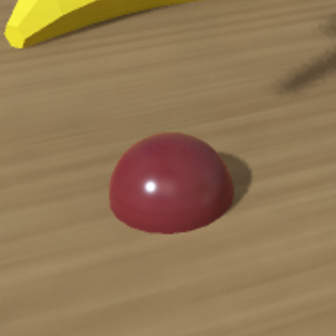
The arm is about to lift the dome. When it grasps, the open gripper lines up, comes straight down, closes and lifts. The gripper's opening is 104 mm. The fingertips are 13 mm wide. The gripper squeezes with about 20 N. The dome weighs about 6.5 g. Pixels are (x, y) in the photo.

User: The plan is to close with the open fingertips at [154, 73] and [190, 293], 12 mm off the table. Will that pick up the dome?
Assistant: No.
